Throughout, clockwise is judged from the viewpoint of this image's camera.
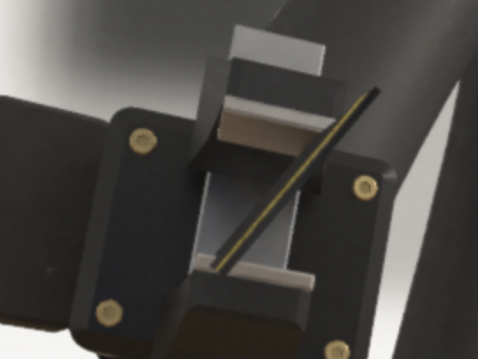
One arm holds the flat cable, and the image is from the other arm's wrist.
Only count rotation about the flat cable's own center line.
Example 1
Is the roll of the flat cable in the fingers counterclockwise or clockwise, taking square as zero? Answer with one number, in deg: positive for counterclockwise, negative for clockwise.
-29.1
